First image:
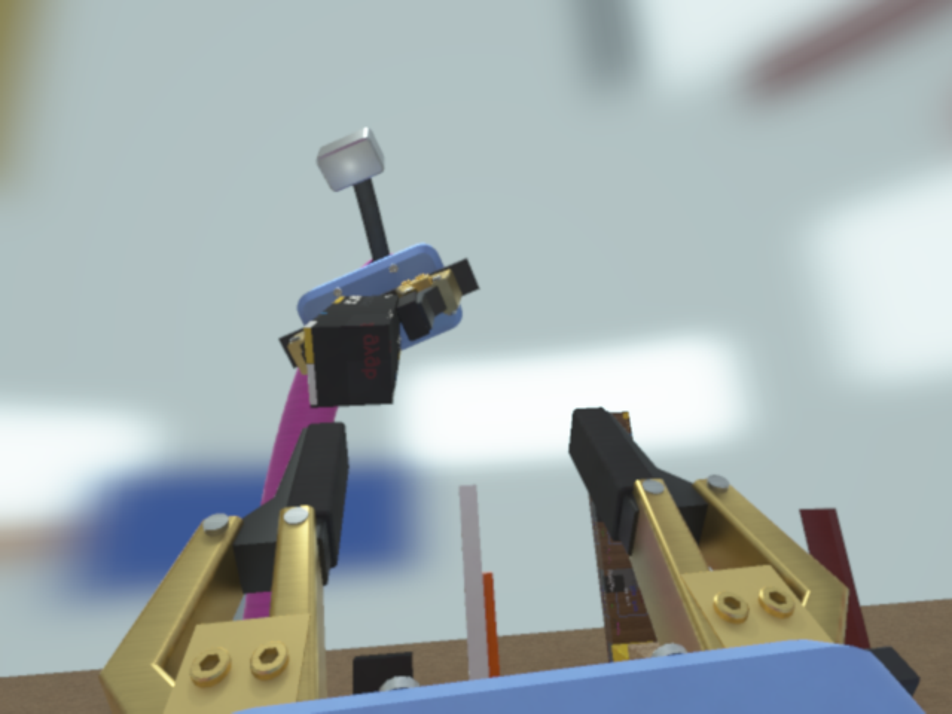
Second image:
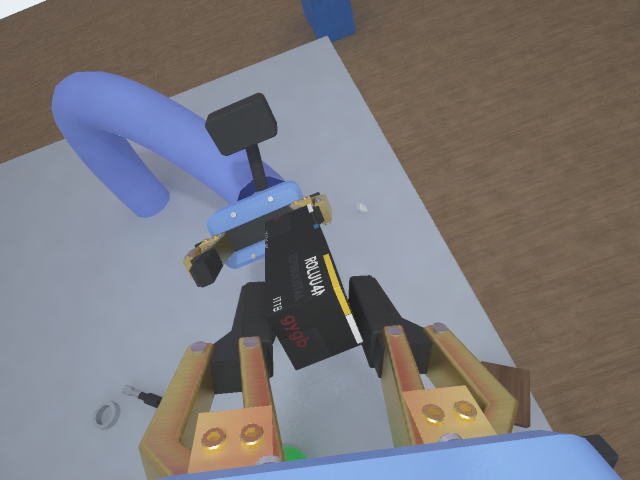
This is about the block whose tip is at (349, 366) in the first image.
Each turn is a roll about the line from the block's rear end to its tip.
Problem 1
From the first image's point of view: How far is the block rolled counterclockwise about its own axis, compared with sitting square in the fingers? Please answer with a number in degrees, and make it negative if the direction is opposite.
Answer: -22

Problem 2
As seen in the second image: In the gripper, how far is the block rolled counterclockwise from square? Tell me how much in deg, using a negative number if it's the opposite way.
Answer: +22

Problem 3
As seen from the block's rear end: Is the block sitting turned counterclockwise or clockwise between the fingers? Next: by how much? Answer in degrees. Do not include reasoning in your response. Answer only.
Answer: 22° counterclockwise

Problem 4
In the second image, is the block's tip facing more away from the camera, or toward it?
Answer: Away
